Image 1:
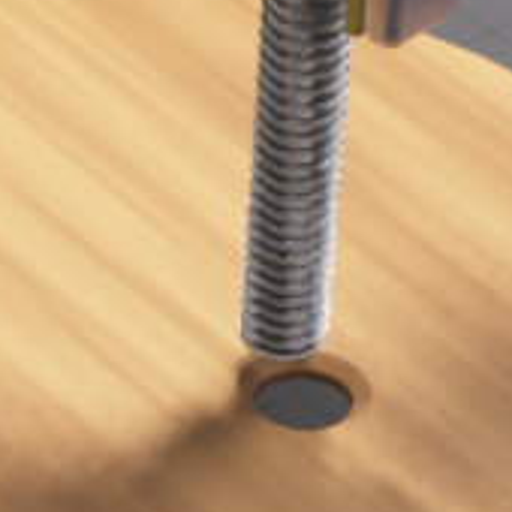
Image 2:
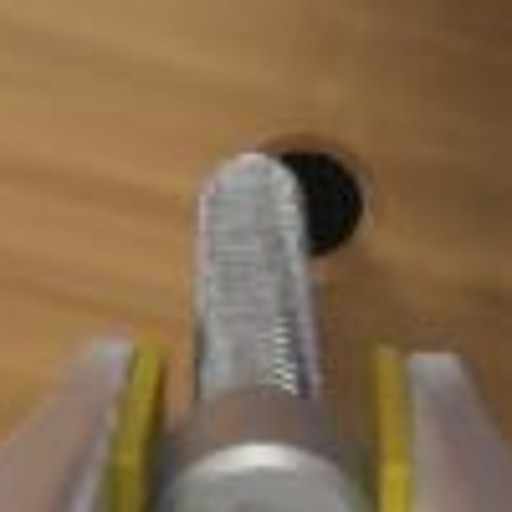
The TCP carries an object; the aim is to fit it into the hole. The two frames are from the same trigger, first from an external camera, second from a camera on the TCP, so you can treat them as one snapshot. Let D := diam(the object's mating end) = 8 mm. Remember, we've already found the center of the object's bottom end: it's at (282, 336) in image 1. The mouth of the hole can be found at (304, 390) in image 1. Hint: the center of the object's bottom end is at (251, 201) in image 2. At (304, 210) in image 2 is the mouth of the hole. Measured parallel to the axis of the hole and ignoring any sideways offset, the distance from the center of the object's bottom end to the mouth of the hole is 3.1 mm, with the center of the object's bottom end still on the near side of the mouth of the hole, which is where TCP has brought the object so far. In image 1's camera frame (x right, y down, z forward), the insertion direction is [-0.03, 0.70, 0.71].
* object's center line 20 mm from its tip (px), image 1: (296, 153)
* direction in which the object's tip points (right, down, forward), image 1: [-0.04, 0.65, 0.76]
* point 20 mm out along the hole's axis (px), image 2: (300, 297)
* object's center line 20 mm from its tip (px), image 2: (254, 303)
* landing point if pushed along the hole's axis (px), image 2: (253, 190)
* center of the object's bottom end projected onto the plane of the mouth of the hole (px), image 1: (280, 364)
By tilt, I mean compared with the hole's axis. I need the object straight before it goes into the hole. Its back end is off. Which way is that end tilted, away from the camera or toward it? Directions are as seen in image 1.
Toward the camera.
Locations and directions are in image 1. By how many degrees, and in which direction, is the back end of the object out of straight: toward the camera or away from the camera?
4°, toward the camera
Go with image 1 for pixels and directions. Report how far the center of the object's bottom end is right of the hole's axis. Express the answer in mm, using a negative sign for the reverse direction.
-2.3
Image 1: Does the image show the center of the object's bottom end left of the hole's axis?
yes
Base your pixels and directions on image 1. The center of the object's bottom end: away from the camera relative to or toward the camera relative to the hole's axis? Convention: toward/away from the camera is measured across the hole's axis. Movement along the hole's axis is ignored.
away
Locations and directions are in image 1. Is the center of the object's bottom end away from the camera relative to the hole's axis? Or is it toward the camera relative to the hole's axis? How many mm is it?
away, 3.5 mm
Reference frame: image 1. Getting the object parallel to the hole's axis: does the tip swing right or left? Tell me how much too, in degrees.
right, 1 degree
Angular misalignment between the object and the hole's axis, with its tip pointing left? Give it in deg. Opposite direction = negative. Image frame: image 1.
1
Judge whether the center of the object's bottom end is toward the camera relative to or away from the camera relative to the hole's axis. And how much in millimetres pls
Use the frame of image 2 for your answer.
toward, 1.3 mm
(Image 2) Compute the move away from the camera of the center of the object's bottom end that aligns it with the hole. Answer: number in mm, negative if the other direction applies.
1.3
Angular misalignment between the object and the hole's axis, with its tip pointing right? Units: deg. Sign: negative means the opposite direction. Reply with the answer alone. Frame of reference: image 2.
-3
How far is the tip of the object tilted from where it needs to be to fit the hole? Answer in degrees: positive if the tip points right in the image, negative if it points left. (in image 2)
-3°
